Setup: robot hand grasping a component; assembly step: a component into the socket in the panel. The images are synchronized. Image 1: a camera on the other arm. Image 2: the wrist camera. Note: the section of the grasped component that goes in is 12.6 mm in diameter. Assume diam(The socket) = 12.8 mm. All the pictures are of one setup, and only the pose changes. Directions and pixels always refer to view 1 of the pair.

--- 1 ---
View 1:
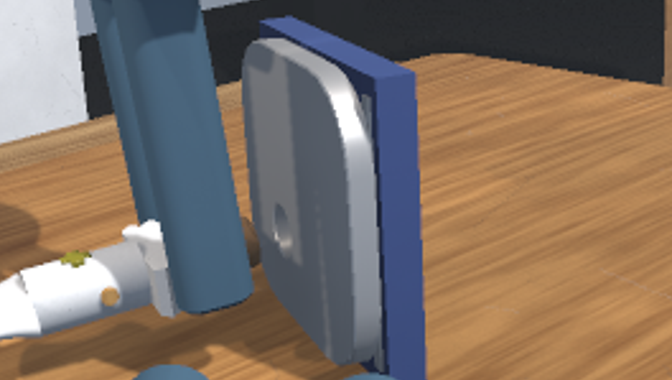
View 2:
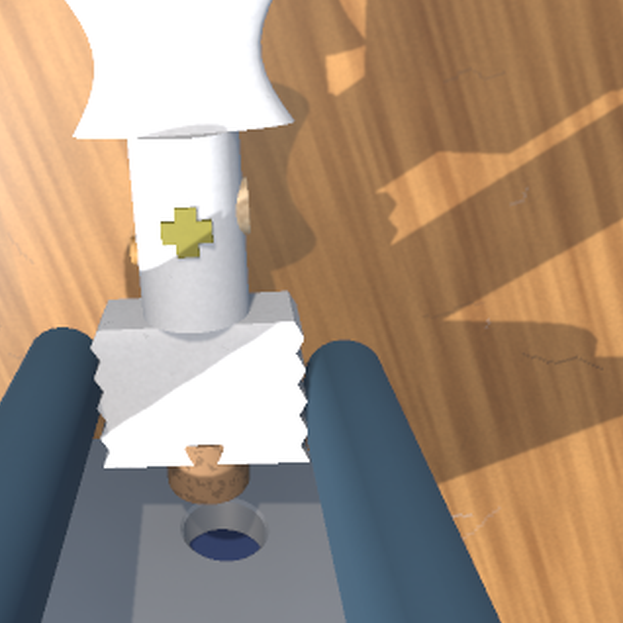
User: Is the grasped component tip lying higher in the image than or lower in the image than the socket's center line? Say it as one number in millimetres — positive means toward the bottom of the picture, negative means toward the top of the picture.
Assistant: +1.0
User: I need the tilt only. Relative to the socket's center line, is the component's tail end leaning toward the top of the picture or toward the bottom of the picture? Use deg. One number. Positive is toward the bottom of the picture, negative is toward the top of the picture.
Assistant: +5
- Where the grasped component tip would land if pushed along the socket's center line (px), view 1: (285, 234)
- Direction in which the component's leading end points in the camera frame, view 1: [0.93, -0.23, 0.28]

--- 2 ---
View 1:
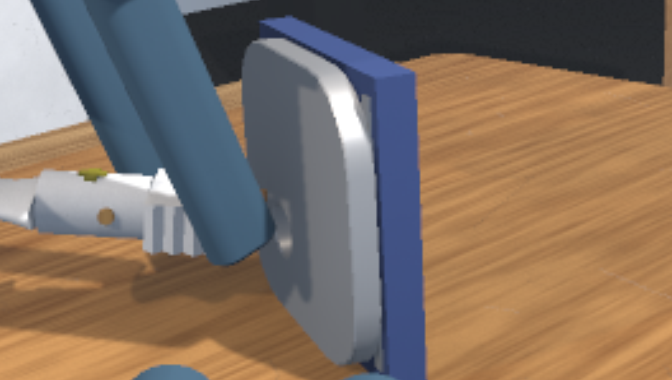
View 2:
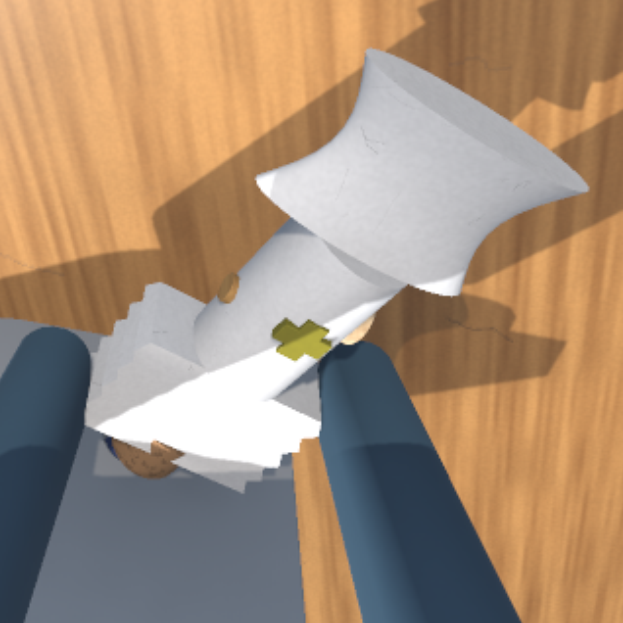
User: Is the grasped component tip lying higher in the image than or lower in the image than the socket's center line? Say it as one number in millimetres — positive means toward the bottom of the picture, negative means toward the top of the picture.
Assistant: -4.6
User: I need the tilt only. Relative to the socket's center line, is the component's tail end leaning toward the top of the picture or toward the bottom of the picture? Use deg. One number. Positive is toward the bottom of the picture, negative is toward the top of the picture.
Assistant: -14
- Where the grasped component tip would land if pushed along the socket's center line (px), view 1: (280, 211)
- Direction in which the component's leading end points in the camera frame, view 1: [1.00, 0.05, -0.06]

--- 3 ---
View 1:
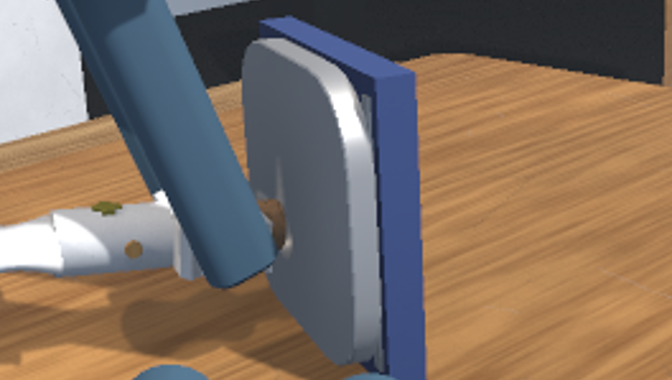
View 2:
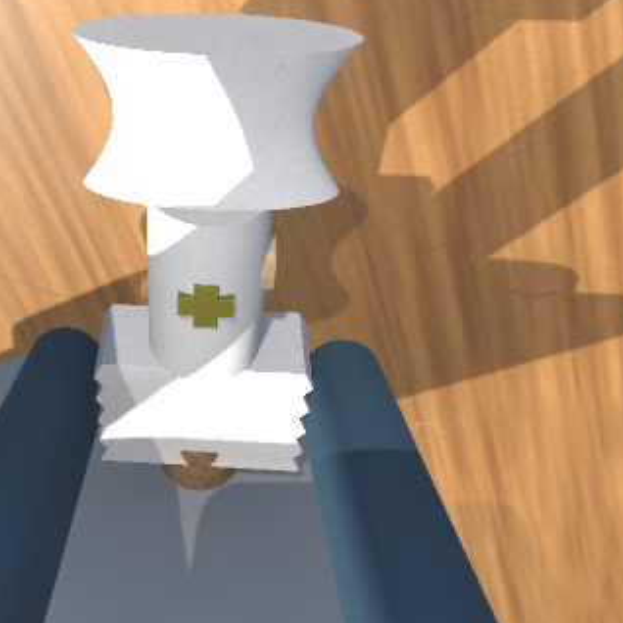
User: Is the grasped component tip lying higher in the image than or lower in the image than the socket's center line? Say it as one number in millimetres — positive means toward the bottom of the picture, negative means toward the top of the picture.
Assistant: -1.6
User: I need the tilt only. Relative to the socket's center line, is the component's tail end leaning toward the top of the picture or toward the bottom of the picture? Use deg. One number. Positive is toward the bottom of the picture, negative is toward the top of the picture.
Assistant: -5
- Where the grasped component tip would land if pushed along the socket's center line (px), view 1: (281, 224)
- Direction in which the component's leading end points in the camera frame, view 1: [0.96, -0.06, 0.27]

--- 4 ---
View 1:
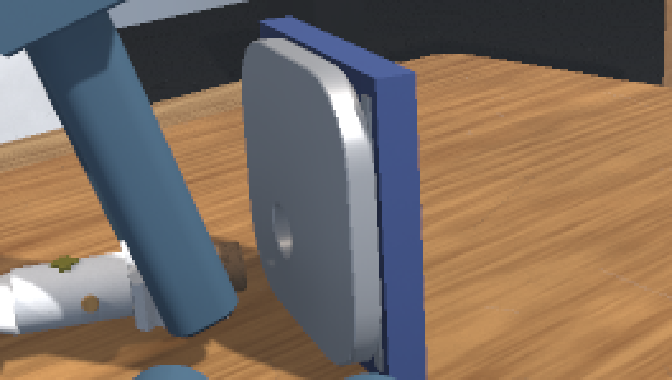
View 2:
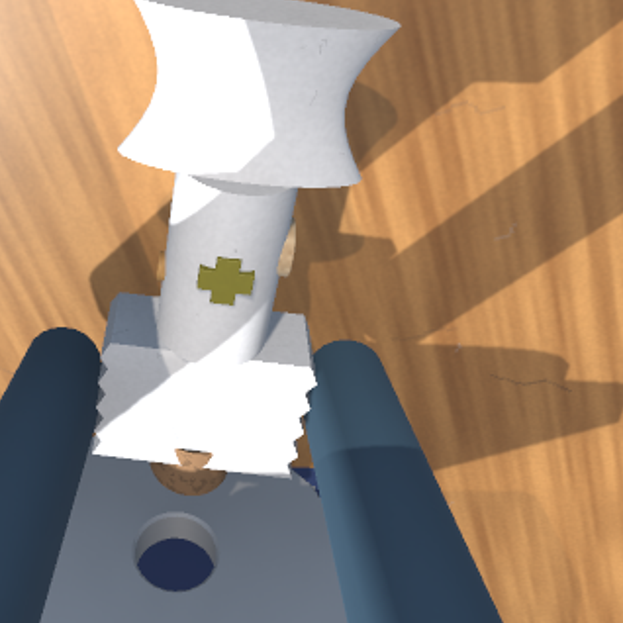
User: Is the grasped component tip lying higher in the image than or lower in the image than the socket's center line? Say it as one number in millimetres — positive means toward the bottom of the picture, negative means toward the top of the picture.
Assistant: +6.5
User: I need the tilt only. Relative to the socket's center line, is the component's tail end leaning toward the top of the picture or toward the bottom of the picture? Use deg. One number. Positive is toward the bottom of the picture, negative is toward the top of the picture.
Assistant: -2
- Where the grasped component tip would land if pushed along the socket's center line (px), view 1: (282, 257)
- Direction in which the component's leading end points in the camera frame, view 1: [0.98, -0.14, 0.15]

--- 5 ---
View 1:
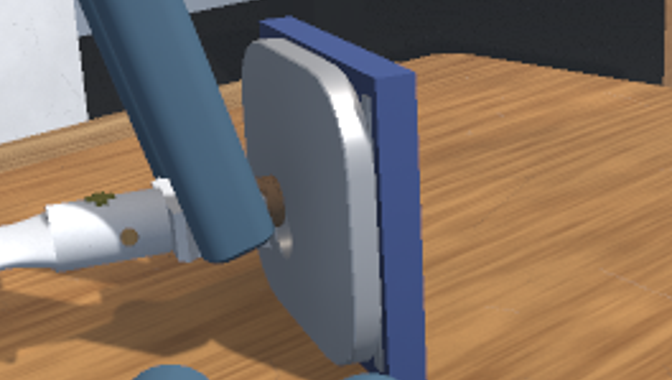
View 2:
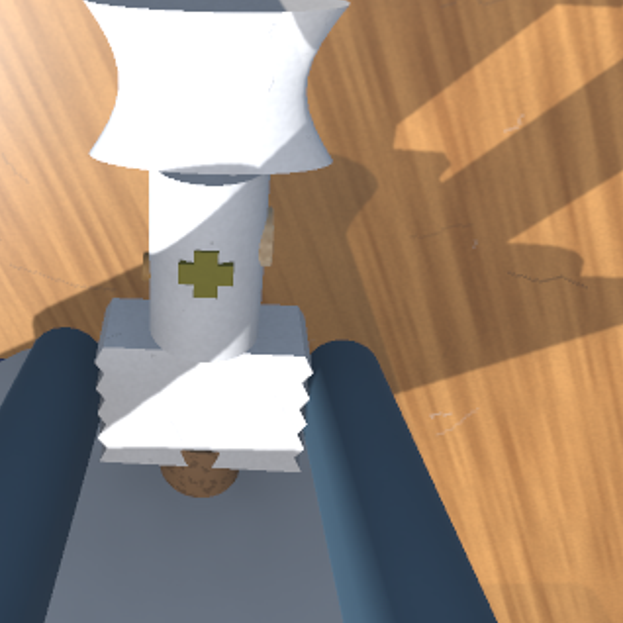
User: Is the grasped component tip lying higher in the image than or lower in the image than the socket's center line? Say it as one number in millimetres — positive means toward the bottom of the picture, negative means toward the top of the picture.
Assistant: -7.4
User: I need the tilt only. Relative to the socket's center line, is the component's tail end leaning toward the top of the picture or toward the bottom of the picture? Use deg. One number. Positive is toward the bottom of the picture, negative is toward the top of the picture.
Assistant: -1
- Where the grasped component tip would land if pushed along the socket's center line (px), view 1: (280, 199)
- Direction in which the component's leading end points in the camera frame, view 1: [0.97, -0.15, 0.21]

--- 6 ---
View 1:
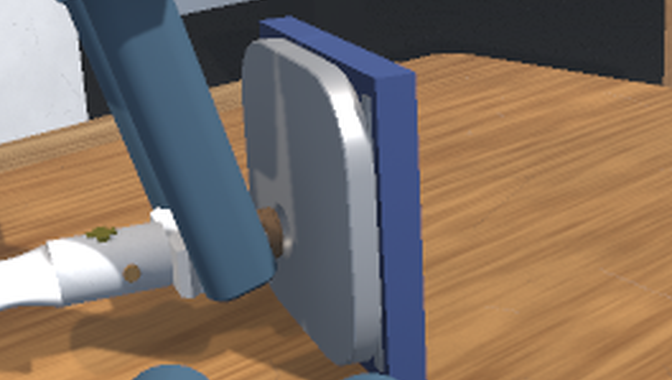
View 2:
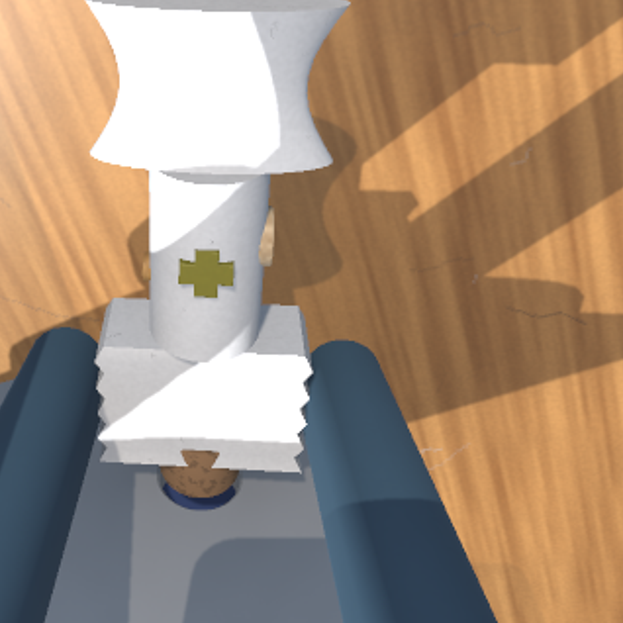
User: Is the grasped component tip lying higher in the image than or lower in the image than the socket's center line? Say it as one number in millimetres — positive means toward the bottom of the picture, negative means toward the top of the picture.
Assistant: 0.0
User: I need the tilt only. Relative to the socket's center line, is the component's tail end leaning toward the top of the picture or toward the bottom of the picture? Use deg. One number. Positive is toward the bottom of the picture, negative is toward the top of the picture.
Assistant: 0
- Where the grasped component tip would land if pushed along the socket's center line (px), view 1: (282, 230)
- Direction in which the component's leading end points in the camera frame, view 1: [0.96, -0.16, 0.24]
